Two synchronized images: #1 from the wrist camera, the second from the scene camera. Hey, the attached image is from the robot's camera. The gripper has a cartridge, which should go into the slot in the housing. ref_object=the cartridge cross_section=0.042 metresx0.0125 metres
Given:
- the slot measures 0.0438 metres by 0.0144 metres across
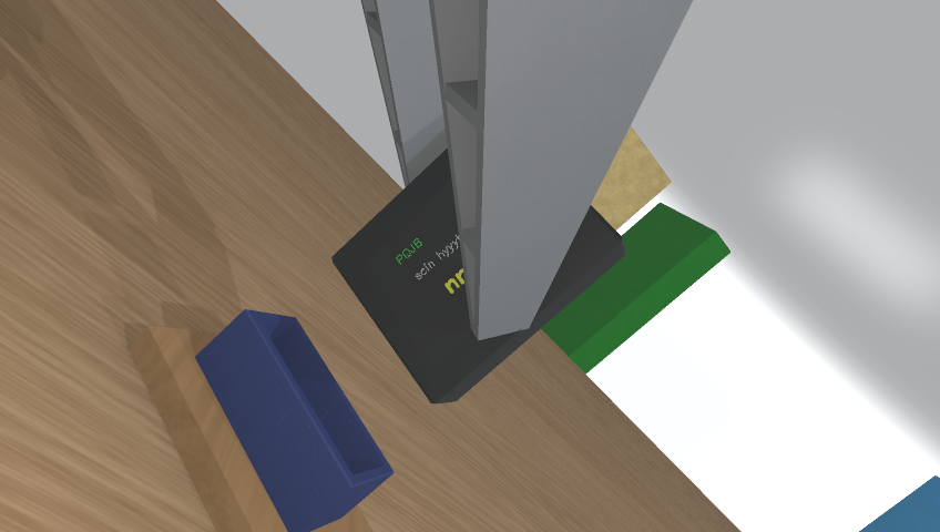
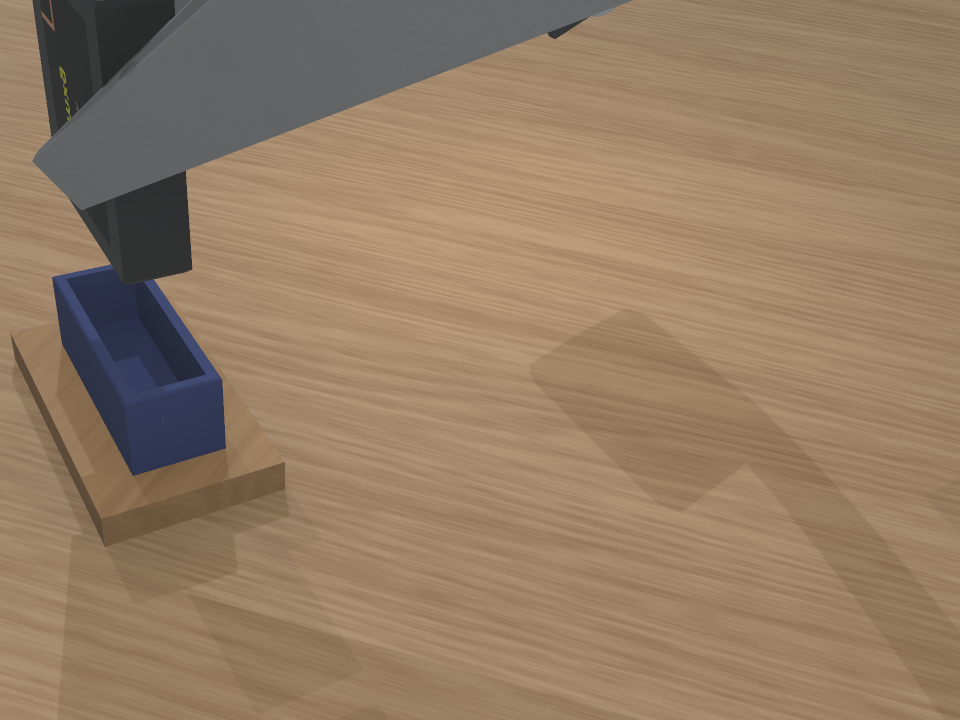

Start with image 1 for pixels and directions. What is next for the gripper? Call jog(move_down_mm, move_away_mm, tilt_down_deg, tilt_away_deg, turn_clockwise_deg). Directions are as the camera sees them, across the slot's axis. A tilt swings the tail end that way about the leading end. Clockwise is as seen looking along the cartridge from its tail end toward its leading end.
jog(-0.6, 0.3, 0, 0, 0)
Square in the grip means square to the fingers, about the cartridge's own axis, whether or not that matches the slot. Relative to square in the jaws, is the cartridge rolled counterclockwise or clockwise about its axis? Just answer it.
Counterclockwise
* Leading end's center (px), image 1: [390, 330]
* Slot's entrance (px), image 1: [320, 390]
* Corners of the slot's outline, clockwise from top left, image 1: [257, 316], [294, 322], [385, 465], [353, 475]
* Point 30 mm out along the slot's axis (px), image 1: [413, 306]
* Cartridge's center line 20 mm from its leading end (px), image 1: [454, 273]
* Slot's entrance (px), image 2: [132, 324]
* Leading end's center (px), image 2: [122, 227]
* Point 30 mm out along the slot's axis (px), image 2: [119, 192]
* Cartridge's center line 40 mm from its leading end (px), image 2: [100, 24]
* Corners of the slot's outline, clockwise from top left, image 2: [65, 278], [132, 264], [206, 374], [132, 393]
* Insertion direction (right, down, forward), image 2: [-0.09, 0.81, 0.59]
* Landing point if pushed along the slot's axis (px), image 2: [132, 322]
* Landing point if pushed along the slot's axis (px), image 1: [321, 392]
